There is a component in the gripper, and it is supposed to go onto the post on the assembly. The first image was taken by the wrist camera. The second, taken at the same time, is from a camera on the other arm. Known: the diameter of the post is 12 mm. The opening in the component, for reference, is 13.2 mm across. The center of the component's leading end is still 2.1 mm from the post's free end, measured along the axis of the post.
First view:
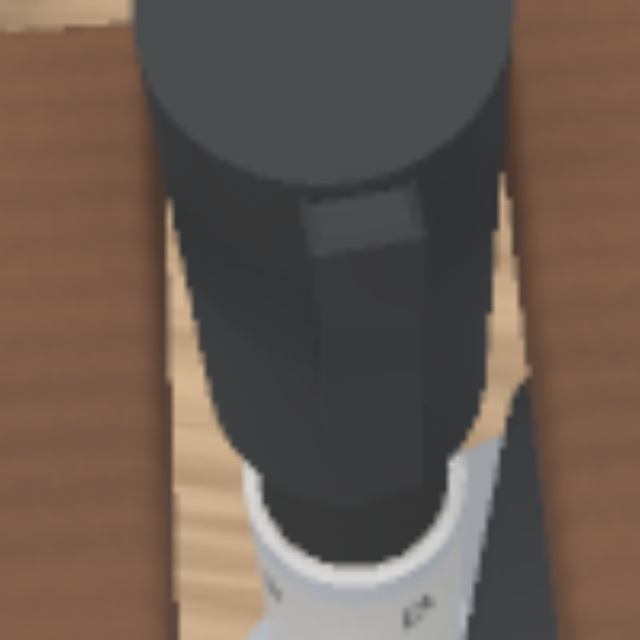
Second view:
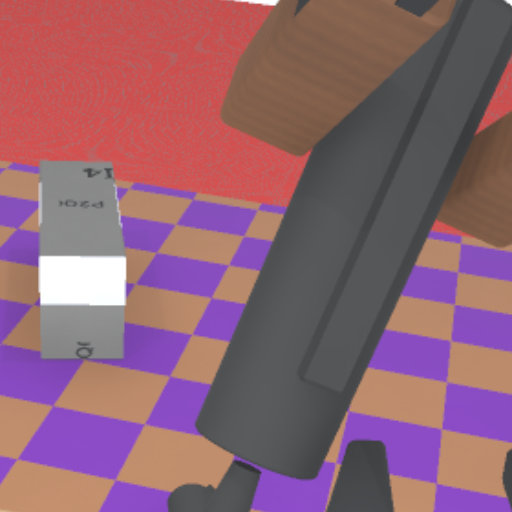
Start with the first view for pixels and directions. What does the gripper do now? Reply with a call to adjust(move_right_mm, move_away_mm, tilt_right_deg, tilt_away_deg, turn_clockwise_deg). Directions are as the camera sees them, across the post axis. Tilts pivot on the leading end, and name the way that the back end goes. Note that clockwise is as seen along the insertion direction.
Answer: adjust(0.0, 0.4, 0, 0, 0)
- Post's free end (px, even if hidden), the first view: (346, 373)
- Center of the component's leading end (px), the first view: (346, 369)
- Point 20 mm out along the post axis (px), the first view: (338, 262)
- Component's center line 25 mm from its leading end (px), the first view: (337, 224)
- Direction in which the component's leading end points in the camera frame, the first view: [0.04, 0.38, 0.92]
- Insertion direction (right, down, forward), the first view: [0.05, 0.38, 0.92]
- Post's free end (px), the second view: (247, 466)
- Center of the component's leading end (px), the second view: (254, 451)
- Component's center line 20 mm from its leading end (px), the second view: (326, 291)
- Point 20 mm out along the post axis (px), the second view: (317, 307)
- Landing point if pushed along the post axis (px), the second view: (247, 467)
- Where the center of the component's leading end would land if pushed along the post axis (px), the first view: (347, 379)
